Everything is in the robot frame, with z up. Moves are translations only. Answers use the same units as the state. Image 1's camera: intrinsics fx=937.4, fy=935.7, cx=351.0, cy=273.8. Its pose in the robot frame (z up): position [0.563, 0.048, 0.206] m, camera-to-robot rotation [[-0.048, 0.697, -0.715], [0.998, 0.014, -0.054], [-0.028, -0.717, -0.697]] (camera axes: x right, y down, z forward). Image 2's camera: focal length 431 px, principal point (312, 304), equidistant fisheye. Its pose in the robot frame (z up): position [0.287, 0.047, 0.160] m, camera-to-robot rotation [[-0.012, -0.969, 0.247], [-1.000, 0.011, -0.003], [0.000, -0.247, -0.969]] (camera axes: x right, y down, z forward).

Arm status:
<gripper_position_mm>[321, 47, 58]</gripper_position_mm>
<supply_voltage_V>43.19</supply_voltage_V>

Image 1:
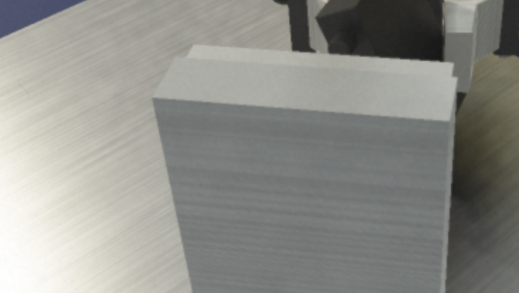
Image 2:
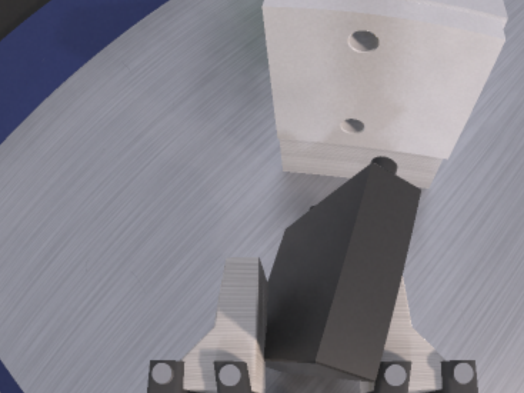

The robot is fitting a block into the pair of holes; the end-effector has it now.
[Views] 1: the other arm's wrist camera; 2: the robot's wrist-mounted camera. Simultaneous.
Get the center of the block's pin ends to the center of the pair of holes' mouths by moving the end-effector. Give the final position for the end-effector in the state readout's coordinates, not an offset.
[351, 43, 65]
